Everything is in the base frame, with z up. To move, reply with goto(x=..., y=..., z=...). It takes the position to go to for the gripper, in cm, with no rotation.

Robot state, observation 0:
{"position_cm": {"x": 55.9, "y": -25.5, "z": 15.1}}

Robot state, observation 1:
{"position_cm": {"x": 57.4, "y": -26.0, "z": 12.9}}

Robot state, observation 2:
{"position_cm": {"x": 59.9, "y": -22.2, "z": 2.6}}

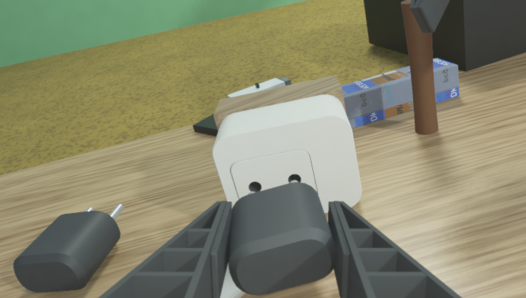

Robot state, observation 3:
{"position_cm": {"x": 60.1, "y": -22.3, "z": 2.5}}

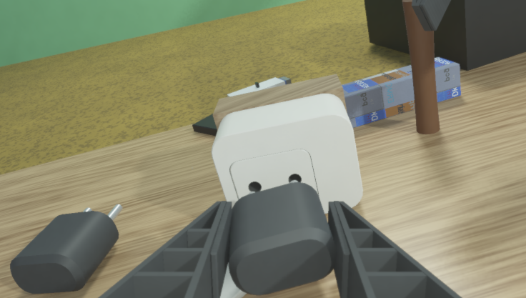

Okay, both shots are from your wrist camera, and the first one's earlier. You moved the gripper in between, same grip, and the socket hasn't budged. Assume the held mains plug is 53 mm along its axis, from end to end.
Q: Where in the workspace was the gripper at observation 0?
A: {"x": 55.9, "y": -25.5, "z": 15.1}
